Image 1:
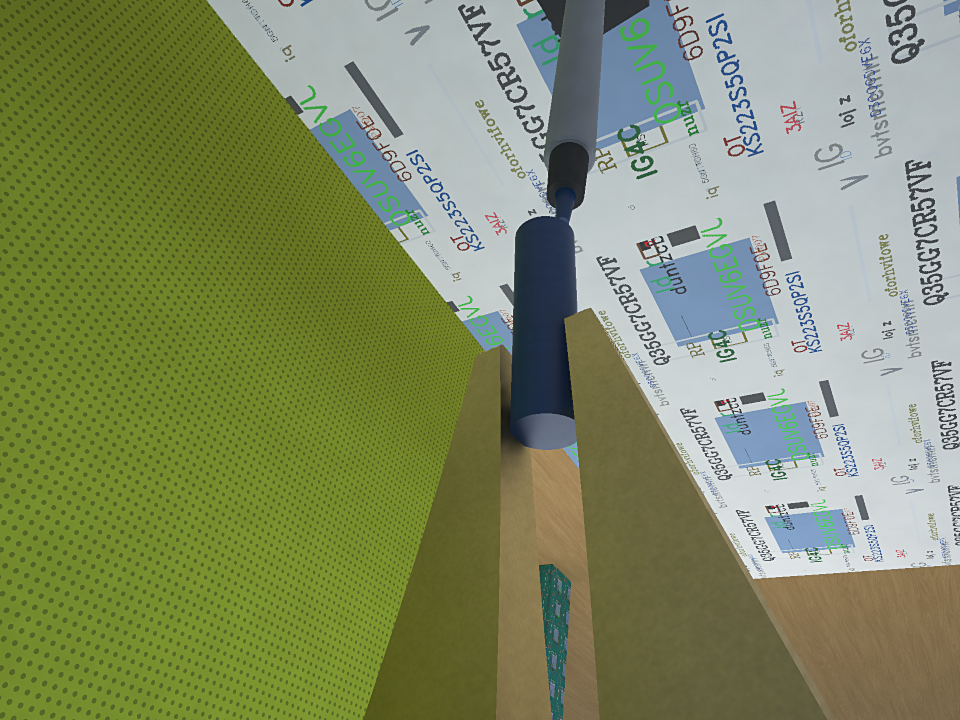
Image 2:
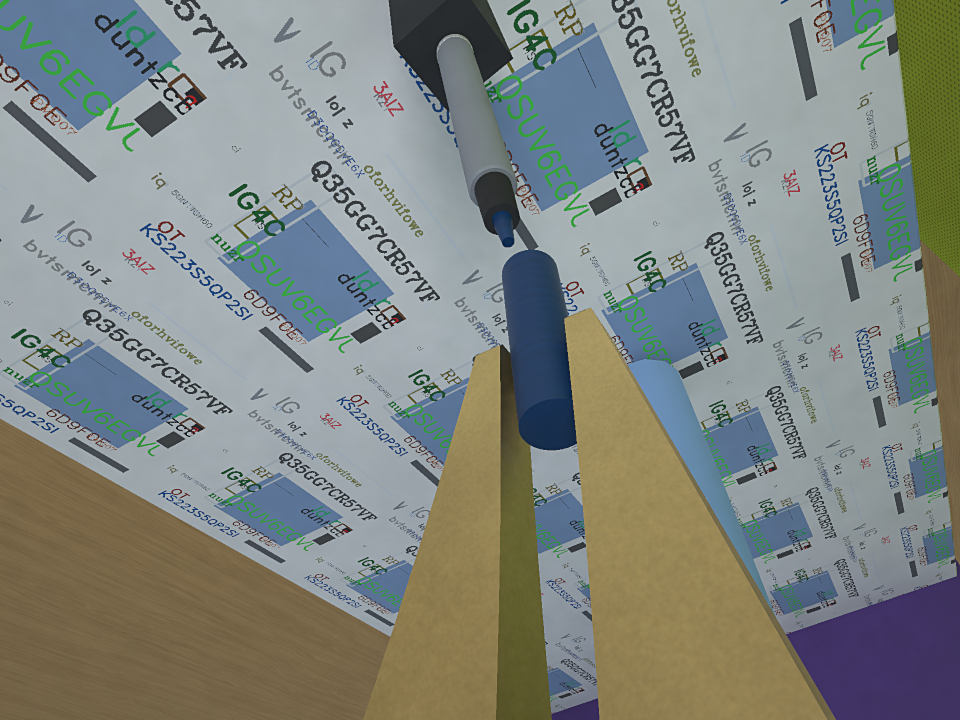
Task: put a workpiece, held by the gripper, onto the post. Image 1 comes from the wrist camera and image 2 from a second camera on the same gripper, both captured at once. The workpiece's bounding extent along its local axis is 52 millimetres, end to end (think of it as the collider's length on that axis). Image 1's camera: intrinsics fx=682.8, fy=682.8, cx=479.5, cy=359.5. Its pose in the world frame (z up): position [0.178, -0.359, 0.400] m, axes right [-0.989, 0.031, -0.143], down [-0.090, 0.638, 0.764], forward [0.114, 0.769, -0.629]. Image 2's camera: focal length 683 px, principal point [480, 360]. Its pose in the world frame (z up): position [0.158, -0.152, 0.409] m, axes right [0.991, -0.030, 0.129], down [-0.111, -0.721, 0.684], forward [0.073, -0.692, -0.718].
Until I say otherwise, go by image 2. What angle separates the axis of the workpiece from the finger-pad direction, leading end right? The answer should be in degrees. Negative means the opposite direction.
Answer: -6
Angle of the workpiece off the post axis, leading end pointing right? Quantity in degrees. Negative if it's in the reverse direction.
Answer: 4
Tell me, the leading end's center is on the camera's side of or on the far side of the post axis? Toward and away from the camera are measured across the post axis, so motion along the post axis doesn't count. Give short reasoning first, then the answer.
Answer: Image 2: leading end at [529, 273], post at [508, 242]
Image 1: leading end at [544, 237], post at [562, 222]
Let g be the gap along the axis, d the offset away from image 2's camera, and s the offset to the right in image 2
s ≈ 2.9 mm
In image 2 it looks 8.7 mm out along the axis: 0.58 g + 0.82 d - 0.01 s = 8.7
In image 1 it looks 3.7 mm out along the axis: 0.63 g - 0.75 d + 0.2 s = 3.7
Solving: g = 9.6 mm, d = 3.9 mm
So: far side
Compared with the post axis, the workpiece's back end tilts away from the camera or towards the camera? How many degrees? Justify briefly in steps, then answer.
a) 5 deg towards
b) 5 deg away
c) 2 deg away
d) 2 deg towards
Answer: Leading end at [529, 273]
50 mm back along its center line: [553, 416]
If it were straight, that would be at [576, 426]
The difference has a component of 14.6 px towards the camera
At about 3.33 px/mm, that's 14.6 / 3.33 = 4.4 mm
Its back end leans asin(4.4 / 50) = 5° that way, so its leading end points away from the camera
So: a
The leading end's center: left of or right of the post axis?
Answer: right
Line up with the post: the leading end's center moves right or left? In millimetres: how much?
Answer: 2.9 mm left
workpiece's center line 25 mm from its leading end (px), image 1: [545, 320]
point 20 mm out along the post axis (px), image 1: [556, 278]
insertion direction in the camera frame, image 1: [0.14, -0.76, 0.63]
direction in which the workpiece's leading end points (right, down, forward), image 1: [0.05, -0.81, 0.58]
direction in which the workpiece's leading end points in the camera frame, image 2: [-0.04, -0.64, 0.77]
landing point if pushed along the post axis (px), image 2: [522, 251]
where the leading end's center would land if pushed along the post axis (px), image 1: [547, 211]
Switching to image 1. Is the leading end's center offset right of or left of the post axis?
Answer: left
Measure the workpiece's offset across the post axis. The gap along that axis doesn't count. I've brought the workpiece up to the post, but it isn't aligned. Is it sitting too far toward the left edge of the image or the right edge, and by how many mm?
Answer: The left edge, 3.9 mm
